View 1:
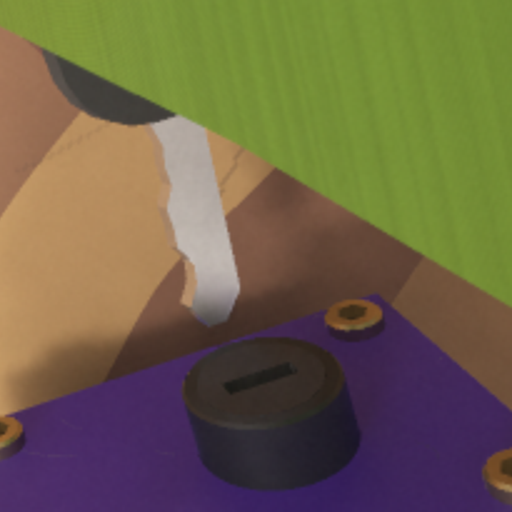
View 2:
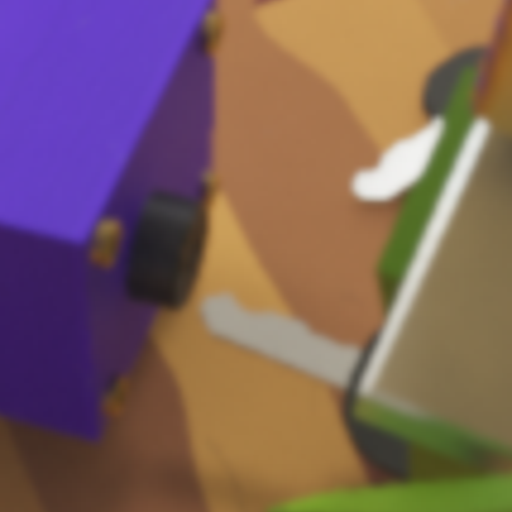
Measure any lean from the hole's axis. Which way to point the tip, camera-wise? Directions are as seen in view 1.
Away from the camera.

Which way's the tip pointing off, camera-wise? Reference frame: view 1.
Toward the camera.

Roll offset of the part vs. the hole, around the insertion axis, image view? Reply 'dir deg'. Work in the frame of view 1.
ccw 16

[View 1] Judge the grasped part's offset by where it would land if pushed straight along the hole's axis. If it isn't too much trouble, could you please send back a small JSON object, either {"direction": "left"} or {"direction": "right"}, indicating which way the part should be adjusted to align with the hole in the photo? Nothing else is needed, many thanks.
{"direction": "right"}

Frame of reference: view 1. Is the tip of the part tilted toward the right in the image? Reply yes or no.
no

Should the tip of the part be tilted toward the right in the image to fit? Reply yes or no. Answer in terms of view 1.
yes

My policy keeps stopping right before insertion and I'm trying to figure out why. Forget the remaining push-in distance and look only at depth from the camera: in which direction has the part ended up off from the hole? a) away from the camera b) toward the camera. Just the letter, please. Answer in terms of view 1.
a

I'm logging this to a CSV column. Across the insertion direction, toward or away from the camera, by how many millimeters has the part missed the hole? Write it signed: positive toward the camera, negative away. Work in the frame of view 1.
-10.7

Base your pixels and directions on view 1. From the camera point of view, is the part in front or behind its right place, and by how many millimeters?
Behind, 10.7 mm
